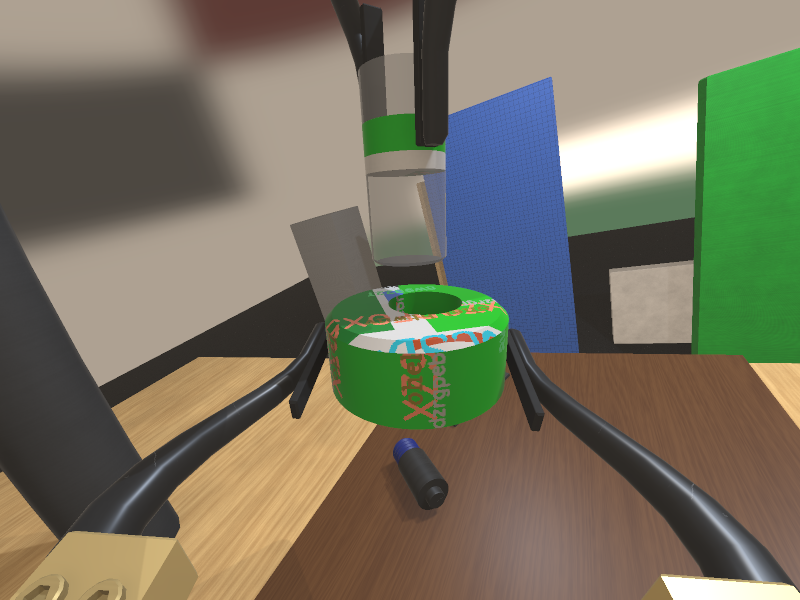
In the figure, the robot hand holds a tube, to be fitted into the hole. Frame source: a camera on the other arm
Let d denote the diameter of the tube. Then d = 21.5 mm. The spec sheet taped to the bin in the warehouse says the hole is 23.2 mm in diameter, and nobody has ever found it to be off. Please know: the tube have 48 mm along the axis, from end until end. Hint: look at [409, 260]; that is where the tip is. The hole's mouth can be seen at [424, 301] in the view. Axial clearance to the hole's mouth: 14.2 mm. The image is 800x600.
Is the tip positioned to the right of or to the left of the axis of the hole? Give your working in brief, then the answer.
Tip at [409, 260], hole at [424, 301]
Gap along the axis ≈ 14.2 mm
Pushed straight in, it lands at [410, 305]
Its miss has a component of 14.3 px to the left
Scale that way ≈ 3.23 px/mm
Offset = 14.3 / 3.23 = 4.4 mm
Answer: left
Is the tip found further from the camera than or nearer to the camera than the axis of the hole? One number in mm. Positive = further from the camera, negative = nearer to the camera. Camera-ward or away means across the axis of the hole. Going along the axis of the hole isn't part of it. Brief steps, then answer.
Tip at [409, 260], hole at [424, 301]
Gap along the axis ≈ 14.2 mm
Pushed straight in, it lands at [410, 305]
Its miss has a component of 3.6 px nearer to the camera
Scale that way ≈ 1.02 px/mm
Offset = 3.6 / 1.02 = 3.5 mm
Answer: -3.5
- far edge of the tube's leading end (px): [409, 255]
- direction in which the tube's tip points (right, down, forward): [0.05, 0.96, 0.28]
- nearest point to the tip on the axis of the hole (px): [424, 257]
